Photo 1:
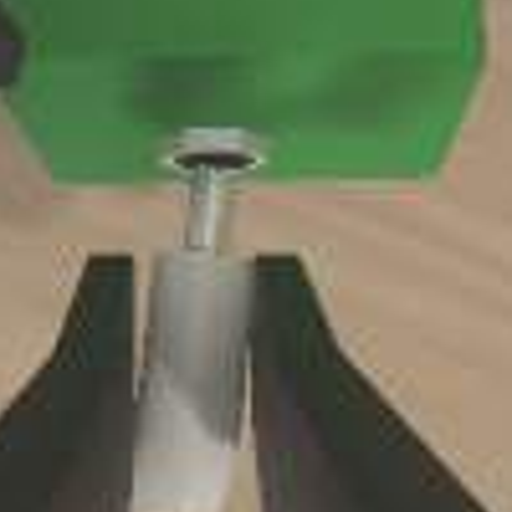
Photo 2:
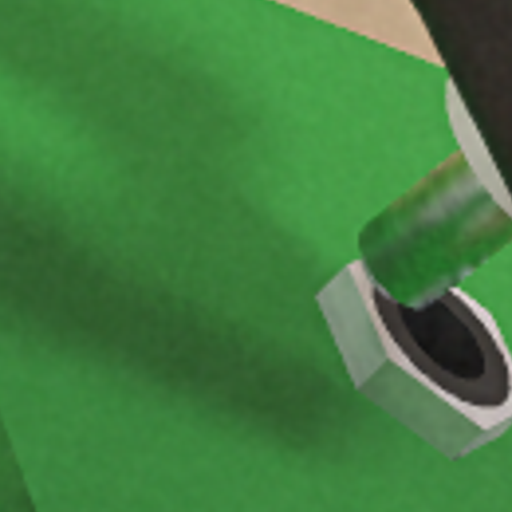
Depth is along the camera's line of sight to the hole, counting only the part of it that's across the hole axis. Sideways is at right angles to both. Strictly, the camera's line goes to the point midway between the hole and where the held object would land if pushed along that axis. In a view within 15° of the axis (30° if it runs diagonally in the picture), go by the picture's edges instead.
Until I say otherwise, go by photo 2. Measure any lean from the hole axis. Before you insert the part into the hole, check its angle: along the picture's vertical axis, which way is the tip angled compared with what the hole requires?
Up
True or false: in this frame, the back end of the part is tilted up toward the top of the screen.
False
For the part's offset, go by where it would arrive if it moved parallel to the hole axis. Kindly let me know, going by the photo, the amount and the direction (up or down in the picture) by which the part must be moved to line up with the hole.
Down, 4.4 mm
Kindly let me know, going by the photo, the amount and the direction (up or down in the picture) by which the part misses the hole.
Up, 4.4 mm
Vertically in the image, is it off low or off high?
High
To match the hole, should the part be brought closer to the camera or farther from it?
Farther
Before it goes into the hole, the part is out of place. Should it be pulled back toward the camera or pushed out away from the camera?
Pushed out
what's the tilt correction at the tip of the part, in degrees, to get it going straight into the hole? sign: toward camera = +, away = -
+4°
